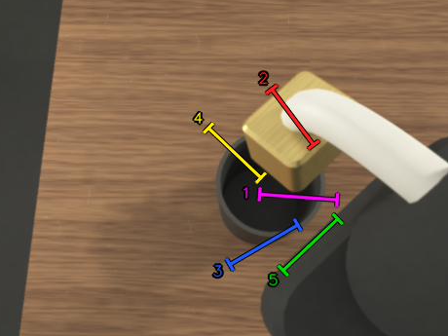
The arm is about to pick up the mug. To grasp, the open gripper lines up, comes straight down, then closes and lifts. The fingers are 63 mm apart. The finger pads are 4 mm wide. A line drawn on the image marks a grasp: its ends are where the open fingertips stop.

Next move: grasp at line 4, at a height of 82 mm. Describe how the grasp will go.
It's held firmly, and lifts cleanly.
